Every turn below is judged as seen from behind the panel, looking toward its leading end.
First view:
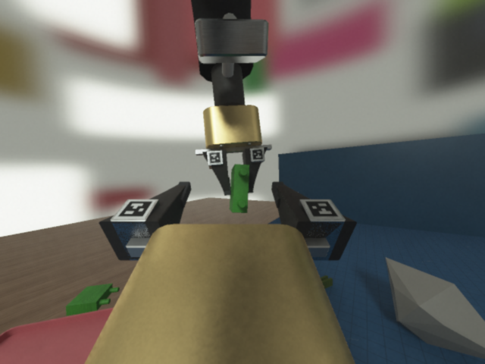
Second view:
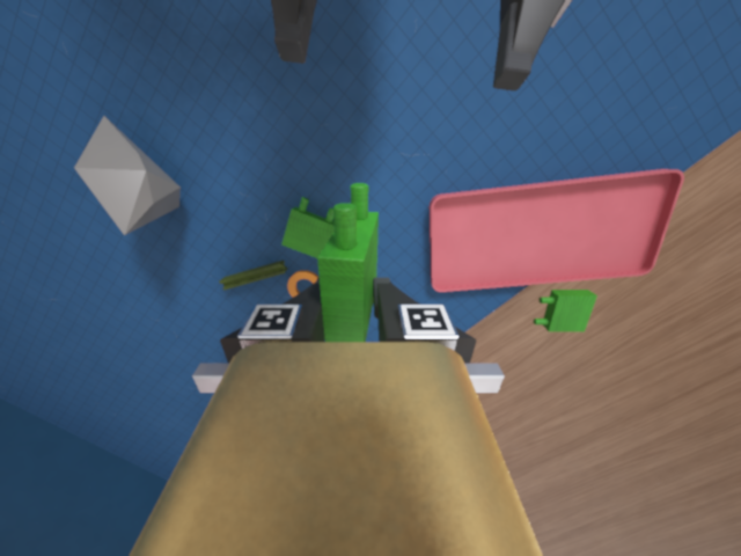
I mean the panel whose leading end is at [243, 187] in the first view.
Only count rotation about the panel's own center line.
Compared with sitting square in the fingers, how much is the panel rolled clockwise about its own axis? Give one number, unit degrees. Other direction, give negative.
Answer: -9
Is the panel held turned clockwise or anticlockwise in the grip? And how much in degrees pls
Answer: 9 degrees anticlockwise
